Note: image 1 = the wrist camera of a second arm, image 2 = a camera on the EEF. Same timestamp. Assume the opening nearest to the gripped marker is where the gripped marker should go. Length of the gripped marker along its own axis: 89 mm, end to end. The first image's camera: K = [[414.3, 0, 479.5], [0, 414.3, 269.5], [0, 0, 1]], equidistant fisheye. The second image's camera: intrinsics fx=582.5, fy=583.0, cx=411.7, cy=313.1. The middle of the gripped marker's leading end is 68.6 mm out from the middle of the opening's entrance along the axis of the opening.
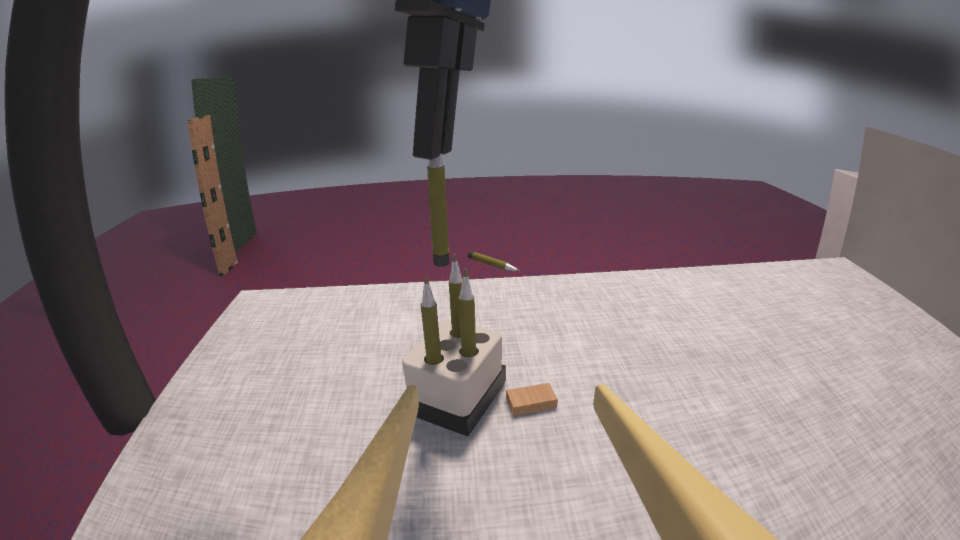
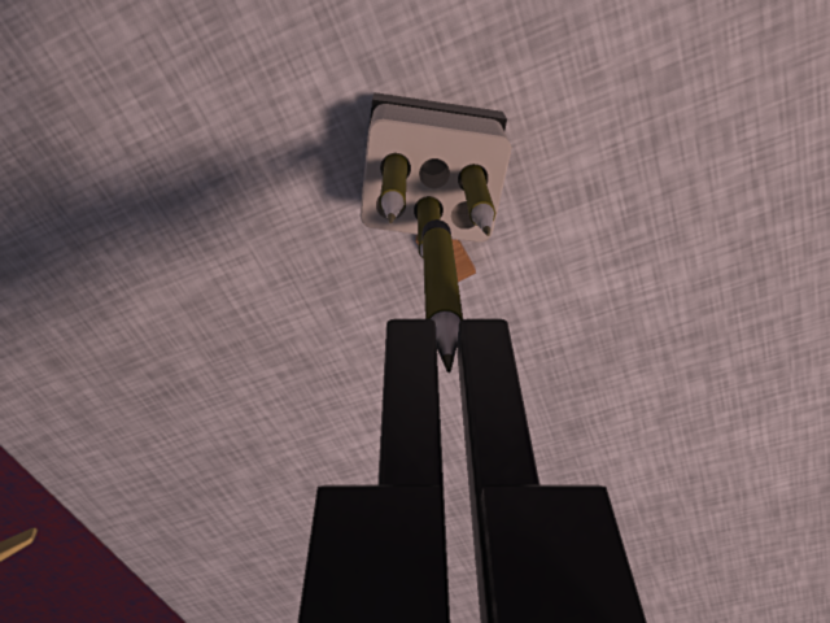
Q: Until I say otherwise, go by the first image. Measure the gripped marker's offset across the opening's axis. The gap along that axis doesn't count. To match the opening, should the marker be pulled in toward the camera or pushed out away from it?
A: Pushed out
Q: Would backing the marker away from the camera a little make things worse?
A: No
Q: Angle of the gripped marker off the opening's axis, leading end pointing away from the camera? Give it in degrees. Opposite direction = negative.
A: 0
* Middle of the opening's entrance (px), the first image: (446, 345)
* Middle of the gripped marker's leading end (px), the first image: (441, 264)
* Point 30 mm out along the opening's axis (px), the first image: (444, 311)
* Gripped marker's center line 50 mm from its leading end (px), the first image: (437, 193)
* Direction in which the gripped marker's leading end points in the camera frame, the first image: [0.02, 0.91, 0.42]
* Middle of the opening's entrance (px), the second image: (434, 173)
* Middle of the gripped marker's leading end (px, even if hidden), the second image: (436, 231)
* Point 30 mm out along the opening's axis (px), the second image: (436, 194)
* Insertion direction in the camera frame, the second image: [0.00, -0.52, 0.86]
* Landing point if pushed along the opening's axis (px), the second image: (431, 175)
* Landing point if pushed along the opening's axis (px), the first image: (447, 346)
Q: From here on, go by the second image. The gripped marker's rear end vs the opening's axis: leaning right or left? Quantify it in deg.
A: 0°
